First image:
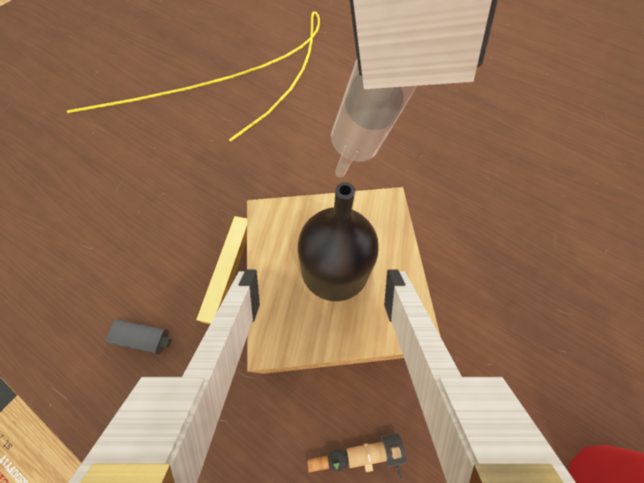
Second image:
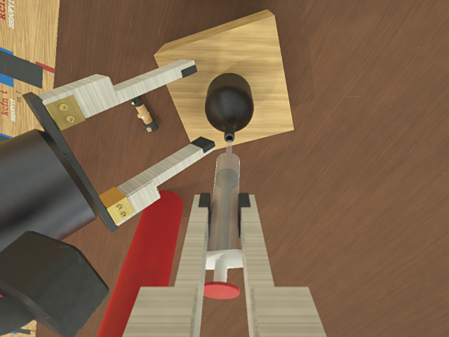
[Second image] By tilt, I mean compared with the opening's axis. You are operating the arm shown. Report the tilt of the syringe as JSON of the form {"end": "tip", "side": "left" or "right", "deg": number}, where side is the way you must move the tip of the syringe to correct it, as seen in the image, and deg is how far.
{"end": "tip", "side": "left", "deg": 3}
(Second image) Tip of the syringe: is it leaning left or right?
Right.
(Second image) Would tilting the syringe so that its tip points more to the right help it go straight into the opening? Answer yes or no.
no
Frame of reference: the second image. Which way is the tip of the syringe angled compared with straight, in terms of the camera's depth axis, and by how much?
Toward the camera, 12°
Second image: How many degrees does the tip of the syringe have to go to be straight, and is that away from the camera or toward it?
12°, away from the camera
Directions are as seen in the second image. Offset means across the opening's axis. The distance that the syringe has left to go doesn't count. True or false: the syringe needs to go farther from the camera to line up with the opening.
True
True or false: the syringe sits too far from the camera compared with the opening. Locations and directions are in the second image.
False
